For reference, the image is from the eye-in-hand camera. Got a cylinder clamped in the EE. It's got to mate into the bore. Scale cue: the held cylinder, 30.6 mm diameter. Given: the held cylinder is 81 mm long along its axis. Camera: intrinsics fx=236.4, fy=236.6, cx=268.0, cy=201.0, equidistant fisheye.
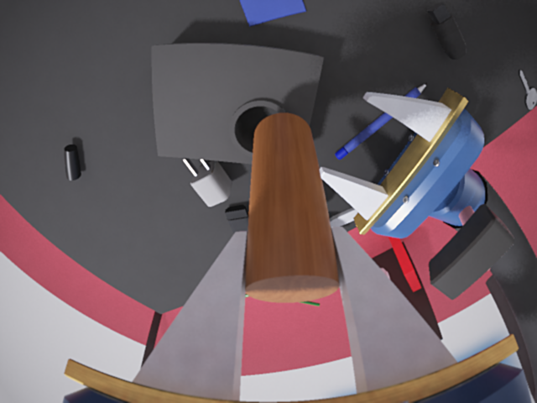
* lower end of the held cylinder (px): (283, 137)
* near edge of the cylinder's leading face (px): (283, 112)
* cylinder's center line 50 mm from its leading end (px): (288, 214)
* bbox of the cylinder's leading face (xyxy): [254, 112, 311, 158]
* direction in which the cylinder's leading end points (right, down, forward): [0.00, -0.78, 0.62]
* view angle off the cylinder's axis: 36.3°
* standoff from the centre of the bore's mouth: 21 mm
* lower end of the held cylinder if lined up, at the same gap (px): (259, 144)
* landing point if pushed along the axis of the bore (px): (281, 124)

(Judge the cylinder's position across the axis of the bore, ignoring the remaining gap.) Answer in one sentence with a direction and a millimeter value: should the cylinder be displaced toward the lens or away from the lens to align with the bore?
It should be displaced 4 mm away from the lens.

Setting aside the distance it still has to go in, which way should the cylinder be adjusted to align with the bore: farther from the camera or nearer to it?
Farther

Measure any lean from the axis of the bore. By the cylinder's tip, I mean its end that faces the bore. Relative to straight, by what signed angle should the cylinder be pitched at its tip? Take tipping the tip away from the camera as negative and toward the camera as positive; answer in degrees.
-13.2°

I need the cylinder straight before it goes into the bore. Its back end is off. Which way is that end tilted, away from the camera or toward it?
Away from the camera.
